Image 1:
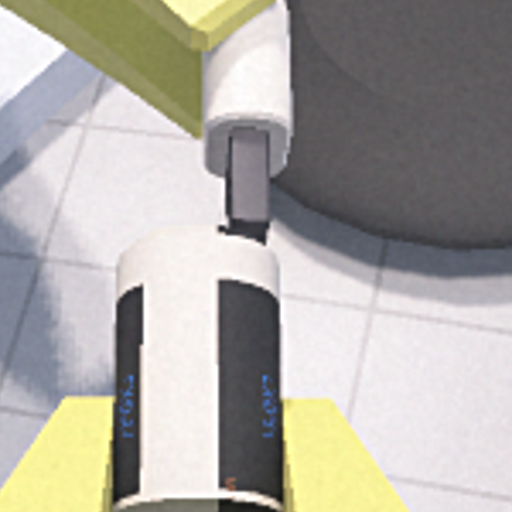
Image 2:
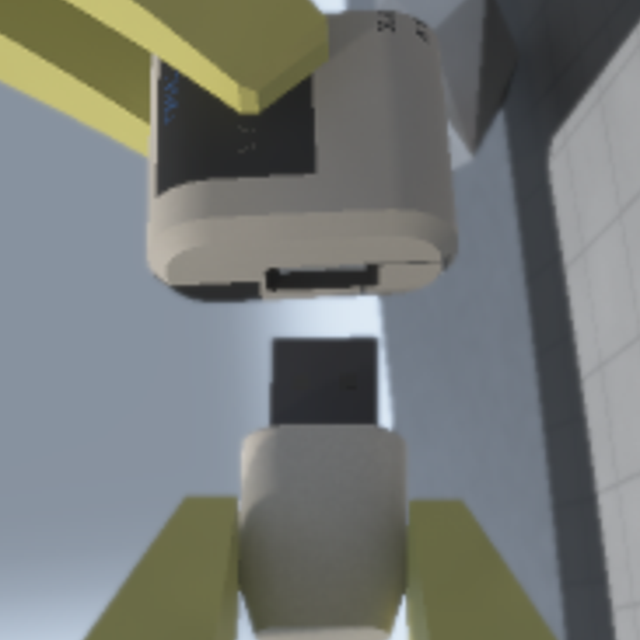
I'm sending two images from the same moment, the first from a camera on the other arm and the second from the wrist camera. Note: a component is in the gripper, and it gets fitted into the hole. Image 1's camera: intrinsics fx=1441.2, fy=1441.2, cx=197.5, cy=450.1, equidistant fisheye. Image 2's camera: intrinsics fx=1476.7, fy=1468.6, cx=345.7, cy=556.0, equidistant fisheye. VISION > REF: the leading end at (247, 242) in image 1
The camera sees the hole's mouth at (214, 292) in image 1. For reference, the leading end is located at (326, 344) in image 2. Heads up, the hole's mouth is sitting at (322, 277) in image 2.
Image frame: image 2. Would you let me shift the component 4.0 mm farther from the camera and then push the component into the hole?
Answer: No. That move goes the wrong way. Tilt the component's rear end 3.1 deg right, pivoting on its leading end. Shift the component 4.0 mm closer to the camera. Then guide it straight in.
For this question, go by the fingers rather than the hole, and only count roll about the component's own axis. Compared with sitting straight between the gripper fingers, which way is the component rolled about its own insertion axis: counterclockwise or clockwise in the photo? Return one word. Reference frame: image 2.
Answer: counterclockwise
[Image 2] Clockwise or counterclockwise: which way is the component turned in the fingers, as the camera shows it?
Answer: counterclockwise
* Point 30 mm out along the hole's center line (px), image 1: (212, 73)
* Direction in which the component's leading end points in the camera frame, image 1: [0.00, 0.97, -0.26]
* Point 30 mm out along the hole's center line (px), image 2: (334, 527)
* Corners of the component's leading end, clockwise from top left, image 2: (271, 336), (379, 335), (379, 353), (274, 354)
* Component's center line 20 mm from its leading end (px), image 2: (323, 510)
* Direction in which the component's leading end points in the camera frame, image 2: [0.01, -0.95, 0.32]
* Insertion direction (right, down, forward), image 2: [-0.05, -0.95, 0.32]
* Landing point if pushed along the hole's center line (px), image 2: (323, 294)
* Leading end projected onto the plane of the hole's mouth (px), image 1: (248, 293)
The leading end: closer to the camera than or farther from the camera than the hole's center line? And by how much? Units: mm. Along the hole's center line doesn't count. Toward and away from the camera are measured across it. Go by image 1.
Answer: 0.2 mm farther
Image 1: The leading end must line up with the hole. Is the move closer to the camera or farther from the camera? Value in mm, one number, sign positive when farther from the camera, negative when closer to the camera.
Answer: -0.2
